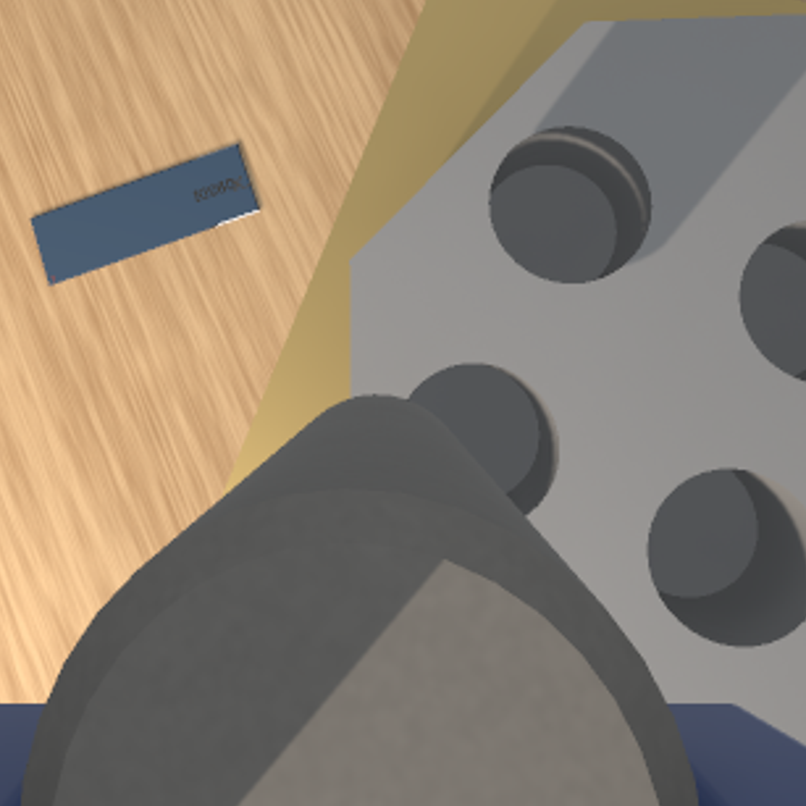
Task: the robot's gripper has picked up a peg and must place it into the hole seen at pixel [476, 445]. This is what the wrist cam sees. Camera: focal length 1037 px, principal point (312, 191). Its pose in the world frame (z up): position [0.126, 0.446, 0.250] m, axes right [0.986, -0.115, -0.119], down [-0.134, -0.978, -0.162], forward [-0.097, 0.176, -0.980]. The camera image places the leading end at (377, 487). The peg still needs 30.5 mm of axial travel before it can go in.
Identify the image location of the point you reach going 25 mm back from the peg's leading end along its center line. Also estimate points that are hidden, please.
(376, 509)

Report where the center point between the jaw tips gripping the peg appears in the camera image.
(357, 750)

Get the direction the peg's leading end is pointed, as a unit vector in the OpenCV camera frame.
[0.07, 0.16, 0.99]

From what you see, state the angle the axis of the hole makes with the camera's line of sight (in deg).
5

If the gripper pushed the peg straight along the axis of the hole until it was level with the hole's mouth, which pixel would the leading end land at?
(386, 468)

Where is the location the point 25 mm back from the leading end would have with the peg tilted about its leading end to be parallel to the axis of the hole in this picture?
(367, 508)

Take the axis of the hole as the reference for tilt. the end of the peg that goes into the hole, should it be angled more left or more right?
right

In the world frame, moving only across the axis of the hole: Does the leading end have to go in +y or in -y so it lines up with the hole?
+y

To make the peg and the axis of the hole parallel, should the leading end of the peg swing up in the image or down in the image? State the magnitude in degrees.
0°

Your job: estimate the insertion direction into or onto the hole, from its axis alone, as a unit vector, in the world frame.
[0.00, 0.00, -1.00]

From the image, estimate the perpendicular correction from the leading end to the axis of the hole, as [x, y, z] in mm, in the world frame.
[17.3, 2.3, 0.0]

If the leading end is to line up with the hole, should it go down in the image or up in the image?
Up

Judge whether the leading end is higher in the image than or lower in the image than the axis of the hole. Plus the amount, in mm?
4.3 mm lower

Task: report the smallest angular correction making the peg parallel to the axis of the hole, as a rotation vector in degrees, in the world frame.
[-1, -3, 0]

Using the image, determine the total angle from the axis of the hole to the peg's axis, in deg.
3
